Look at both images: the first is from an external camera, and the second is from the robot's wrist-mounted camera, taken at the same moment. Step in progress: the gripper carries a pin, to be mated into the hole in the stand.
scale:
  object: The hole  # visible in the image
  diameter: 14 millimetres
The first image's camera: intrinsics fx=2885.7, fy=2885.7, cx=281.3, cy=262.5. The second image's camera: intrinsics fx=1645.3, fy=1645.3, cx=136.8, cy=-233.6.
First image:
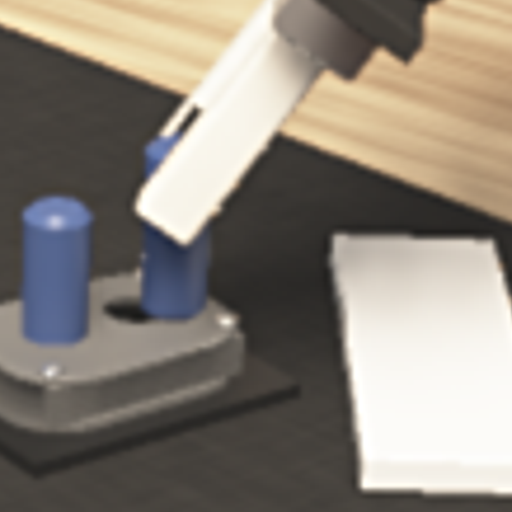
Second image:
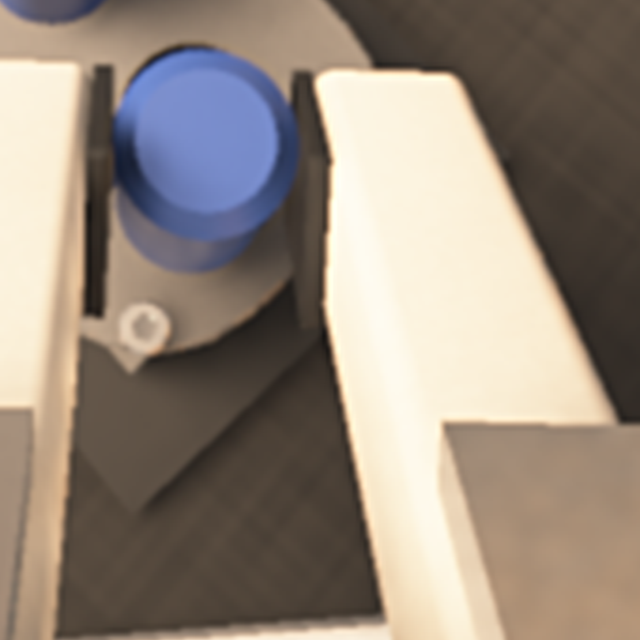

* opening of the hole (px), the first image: (136, 309)
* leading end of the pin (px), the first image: (172, 312)
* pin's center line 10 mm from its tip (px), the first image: (174, 268)
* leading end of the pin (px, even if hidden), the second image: (188, 198)
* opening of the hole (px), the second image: (193, 115)
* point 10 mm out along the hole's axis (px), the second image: (197, 98)
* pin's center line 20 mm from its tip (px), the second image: (196, 171)
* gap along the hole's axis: 0.2 mm
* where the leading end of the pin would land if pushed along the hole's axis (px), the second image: (188, 198)
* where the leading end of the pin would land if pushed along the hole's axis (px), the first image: (172, 312)

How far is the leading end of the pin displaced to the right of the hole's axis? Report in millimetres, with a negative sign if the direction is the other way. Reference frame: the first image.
+7.6

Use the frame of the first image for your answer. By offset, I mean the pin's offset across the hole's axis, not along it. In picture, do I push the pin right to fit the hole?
No

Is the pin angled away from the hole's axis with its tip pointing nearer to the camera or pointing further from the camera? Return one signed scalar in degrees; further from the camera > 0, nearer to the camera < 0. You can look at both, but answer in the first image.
-0.2
